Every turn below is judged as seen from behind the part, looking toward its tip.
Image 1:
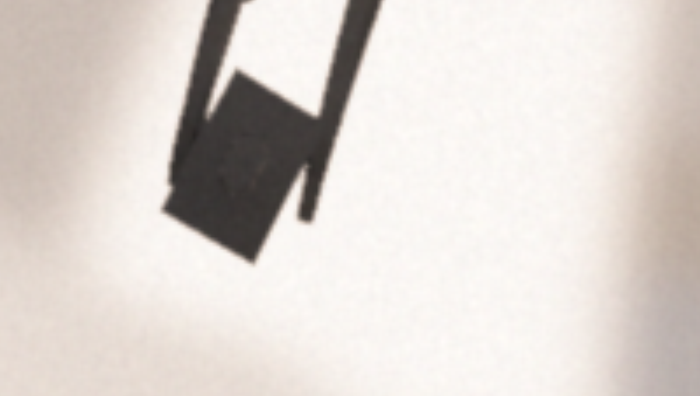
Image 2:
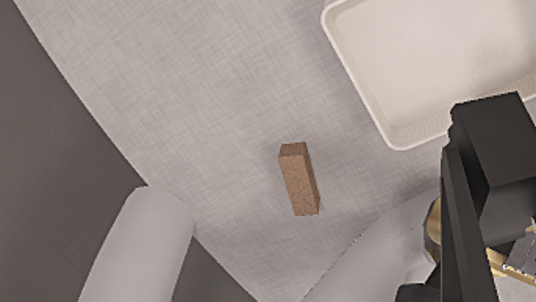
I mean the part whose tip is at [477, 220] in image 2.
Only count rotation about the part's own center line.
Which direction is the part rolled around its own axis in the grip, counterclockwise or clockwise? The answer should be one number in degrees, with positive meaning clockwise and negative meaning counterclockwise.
-15

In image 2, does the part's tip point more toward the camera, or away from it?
Away
